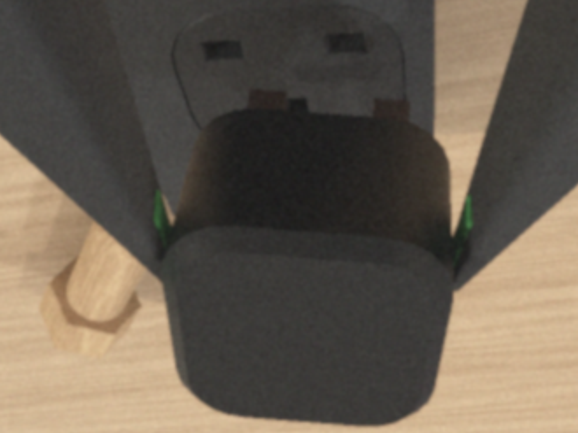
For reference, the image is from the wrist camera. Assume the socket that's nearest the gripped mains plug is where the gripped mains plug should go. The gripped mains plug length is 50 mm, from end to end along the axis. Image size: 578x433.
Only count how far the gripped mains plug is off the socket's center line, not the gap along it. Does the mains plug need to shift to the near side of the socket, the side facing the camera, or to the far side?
near

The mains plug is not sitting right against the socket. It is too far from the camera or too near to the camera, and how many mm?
Too far from the camera, by 4 mm.

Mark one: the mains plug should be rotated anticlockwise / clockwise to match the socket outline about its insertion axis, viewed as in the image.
anticlockwise

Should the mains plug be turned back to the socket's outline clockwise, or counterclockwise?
counterclockwise

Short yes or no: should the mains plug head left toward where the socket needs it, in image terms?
Yes

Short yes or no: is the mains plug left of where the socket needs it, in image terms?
No

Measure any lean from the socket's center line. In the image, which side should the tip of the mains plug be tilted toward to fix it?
Left

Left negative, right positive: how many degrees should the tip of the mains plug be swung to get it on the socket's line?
-3.0°

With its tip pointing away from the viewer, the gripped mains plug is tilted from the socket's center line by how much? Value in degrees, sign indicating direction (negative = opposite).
+14.0

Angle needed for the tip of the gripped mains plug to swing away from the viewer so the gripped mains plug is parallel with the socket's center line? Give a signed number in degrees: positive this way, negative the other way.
-14.0
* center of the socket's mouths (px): (292, 87)
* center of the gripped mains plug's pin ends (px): (327, 147)
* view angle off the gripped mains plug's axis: 36.3 deg
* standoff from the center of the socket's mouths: 10 mm
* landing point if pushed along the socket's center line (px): (329, 104)
